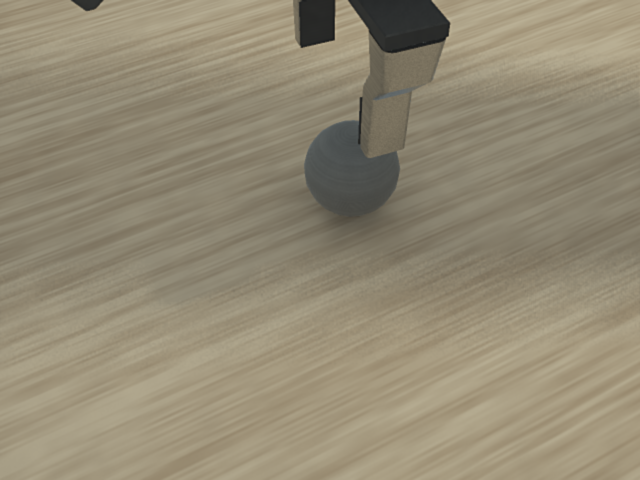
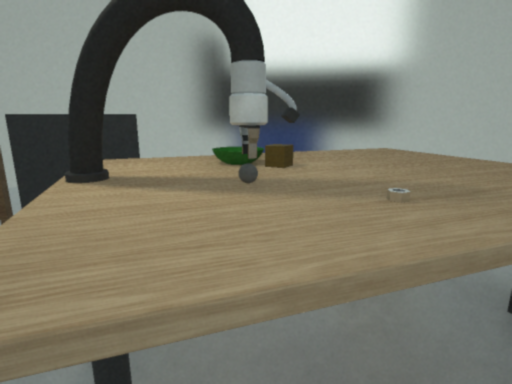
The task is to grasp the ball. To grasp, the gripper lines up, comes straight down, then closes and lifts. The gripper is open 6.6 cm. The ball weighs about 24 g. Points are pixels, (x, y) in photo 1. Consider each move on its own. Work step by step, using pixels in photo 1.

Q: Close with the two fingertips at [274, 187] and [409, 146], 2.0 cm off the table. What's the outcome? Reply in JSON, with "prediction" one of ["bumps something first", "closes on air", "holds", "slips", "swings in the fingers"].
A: Way in: clear.
The fingers overlap it by 2.2 cm from their tips.
Width at the pads: 4.1 cm
Once gripped, the pads press on it head-on.
Weight: about 24 g
Center of mass: [351, 168], 0.4 cm horizontally from the middle of where it's gripped
The pads can hold that.
Answer: {"prediction": "holds"}

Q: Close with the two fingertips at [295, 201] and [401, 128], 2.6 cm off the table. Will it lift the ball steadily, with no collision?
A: Way in: clear.
The fingers overlap it by 1.7 cm from their tips.
Width at the pads: 4.0 cm
Once gripped, the pads press on it about 10° from head-on.
Weight: about 24 g
Center of mass: [351, 168], 0.1 cm horizontally from the middle of where it's gripped
The pads can hold that.
Answer: Yes

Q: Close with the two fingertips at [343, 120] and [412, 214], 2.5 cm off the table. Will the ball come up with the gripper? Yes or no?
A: Way in: clear.
The fingers overlap it by 1.7 cm from their tips.
Width at the pads: 4.0 cm
Once gripped, the pads press on it about 10° from head-on.
Weight: about 24 g
Center of mass: [351, 168], 0.8 cm horizontally from the middle of where it's gripped
The pads can hold that.
Answer: Yes

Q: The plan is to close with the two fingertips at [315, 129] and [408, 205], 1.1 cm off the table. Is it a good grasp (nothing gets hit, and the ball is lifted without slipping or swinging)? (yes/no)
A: Way in: clear.
The fingers overlap it by 3.1 cm from their tips.
Width at the pads: 4.1 cm
Once gripped, the pads press on it about 10° from head-on.
Weight: about 24 g
Center of mass: [351, 168], 1.1 cm horizontally from the middle of where it's gripped
The pads can hold that.
Answer: yes

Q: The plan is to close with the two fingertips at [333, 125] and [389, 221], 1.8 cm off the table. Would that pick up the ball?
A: Way in: clear.
The fingers overlap it by 2.5 cm from their tips.
Width at the pads: 4.1 cm
Once gripped, the pads press on it head-on.
Weight: about 24 g
Center of mass: [351, 168], 0.4 cm horizontally from the middle of where it's gripped
The pads can hold that.
Answer: Yes.
